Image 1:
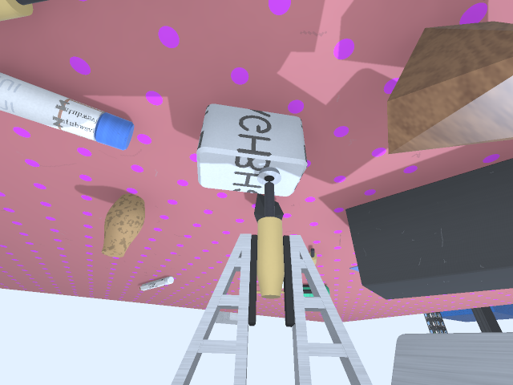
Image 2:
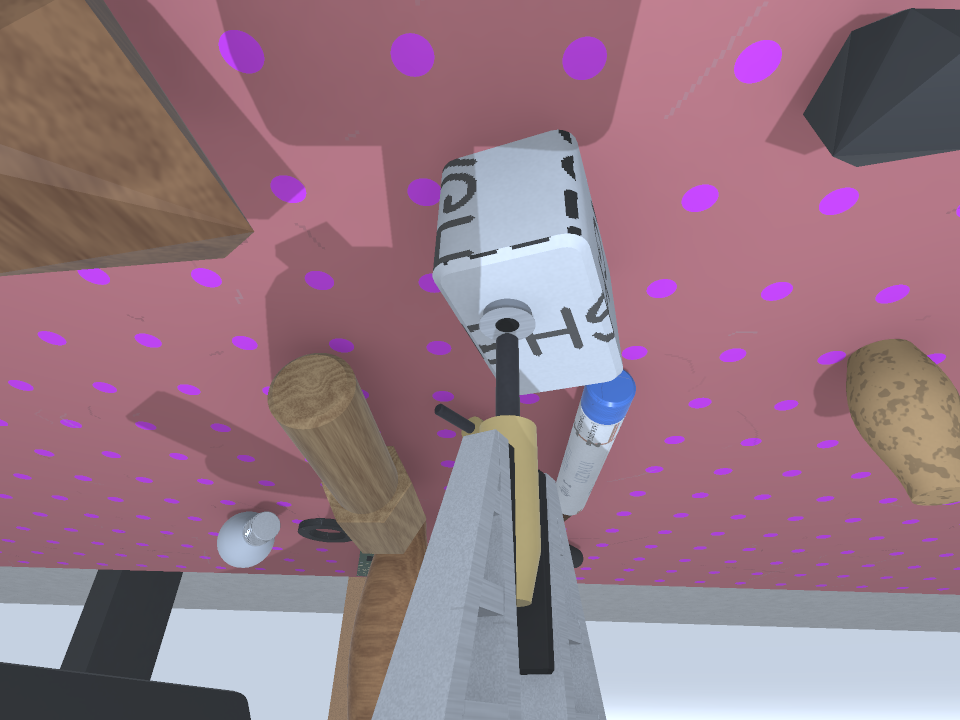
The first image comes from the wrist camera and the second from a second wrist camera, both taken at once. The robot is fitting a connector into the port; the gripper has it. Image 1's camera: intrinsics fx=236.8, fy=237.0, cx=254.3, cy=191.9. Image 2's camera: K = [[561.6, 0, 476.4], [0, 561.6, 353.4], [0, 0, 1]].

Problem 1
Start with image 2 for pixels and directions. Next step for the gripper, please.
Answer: It's lined up and straight, so slide it straight in.
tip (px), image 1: [269, 183]
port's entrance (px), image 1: [269, 178]
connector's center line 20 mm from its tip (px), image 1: [269, 227]
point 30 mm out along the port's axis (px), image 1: [269, 245]
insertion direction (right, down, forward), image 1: [0.02, -0.83, 0.56]
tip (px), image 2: [507, 337]
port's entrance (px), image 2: [507, 325]
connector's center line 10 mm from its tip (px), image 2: [507, 385]
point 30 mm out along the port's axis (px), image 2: [507, 483]
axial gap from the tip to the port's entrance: 3 mm
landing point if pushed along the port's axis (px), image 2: [507, 325]
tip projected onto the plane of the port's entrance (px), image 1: [269, 178]
